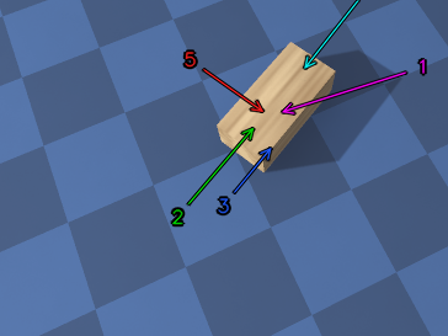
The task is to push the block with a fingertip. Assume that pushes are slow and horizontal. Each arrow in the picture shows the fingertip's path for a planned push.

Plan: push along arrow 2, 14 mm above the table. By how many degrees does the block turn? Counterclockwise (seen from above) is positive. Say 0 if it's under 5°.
0
